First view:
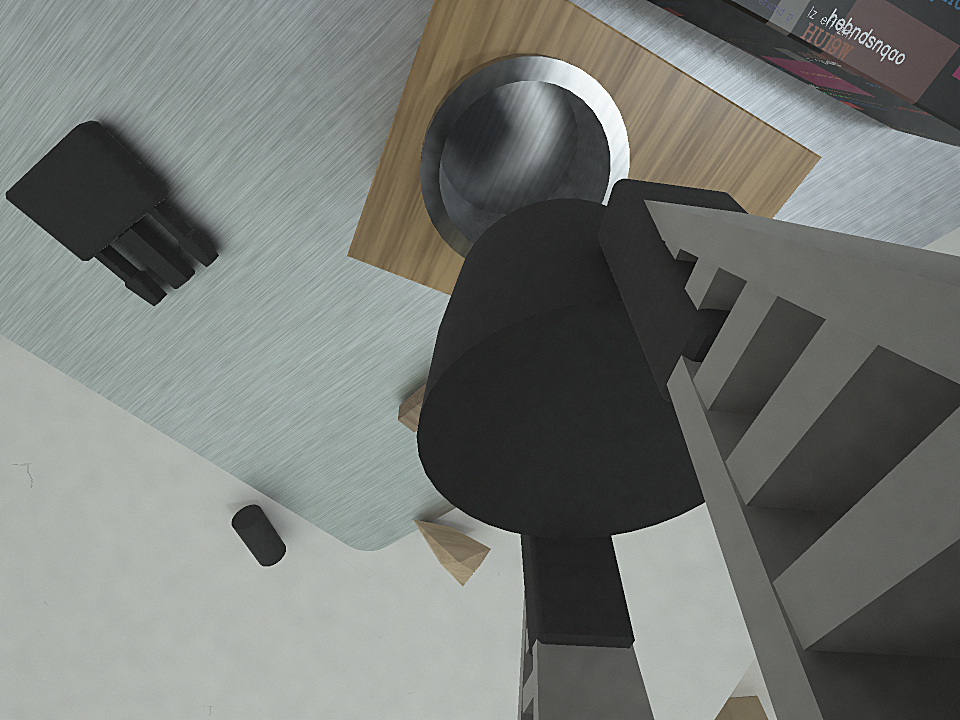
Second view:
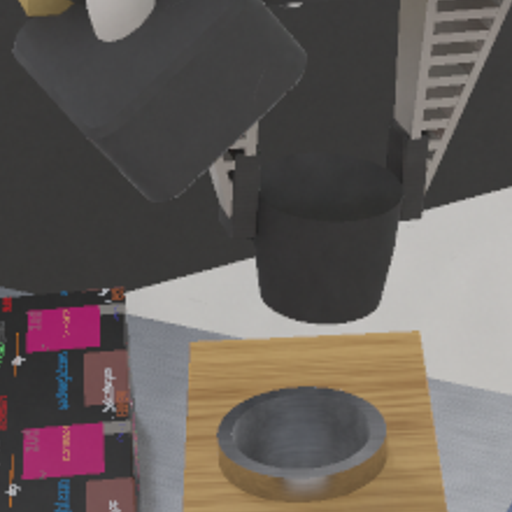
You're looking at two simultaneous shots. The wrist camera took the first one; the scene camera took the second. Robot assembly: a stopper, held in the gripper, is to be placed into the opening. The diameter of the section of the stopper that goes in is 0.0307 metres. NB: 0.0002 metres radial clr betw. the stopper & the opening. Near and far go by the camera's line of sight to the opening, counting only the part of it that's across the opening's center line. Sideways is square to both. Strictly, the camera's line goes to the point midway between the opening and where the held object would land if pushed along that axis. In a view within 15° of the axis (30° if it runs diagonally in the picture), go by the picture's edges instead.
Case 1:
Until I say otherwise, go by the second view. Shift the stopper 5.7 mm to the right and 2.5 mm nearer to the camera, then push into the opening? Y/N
No. That move goes the wrong way. Swing the stopper's rear end 6° to the left, pivoting on its leading end. Move the stopper 5.7 mm to the left and 2.5 mm nearer to the camera. Then guide it straight in.
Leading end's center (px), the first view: (556, 294)
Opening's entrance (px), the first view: (525, 178)
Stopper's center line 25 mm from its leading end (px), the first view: (587, 435)
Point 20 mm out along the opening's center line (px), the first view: (544, 215)
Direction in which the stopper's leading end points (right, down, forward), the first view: [-0.01, -0.64, 0.77]
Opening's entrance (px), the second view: (301, 430)
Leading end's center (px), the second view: (320, 293)
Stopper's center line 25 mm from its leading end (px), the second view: (327, 191)
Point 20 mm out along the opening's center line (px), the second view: (297, 352)
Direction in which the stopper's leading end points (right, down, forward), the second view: [-0.03, 0.91, 0.41]
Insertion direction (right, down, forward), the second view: [0.07, 0.92, 0.39]
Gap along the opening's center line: 33.1 mm
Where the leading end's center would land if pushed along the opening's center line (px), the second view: (326, 423)
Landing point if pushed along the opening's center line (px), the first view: (522, 212)
